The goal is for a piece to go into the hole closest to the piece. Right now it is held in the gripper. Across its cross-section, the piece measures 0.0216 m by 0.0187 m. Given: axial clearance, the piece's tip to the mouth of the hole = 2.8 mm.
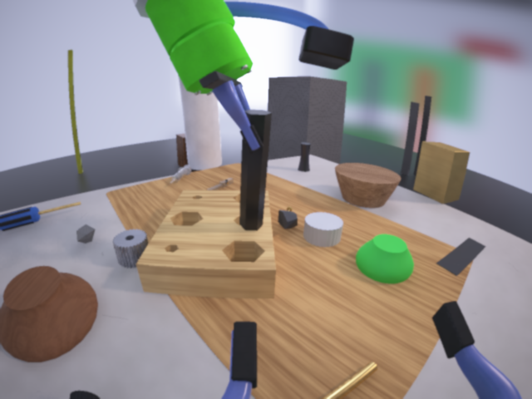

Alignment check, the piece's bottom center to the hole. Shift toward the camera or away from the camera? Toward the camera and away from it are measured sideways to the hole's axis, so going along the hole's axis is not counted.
away

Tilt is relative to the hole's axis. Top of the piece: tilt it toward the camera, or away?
Away

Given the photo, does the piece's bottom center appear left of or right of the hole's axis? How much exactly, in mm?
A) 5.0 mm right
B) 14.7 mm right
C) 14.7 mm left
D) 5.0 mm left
A

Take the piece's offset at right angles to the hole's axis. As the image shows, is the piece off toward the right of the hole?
Yes

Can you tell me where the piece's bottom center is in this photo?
[251, 224]

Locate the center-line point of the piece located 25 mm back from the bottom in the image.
[252, 201]

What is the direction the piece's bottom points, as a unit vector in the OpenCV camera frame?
[-0.07, 0.86, 0.50]

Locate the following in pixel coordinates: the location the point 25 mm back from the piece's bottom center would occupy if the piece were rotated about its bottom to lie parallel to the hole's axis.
[251, 199]

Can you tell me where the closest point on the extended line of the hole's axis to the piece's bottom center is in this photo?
[245, 216]

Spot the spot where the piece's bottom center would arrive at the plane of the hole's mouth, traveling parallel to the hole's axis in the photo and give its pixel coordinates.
[251, 227]
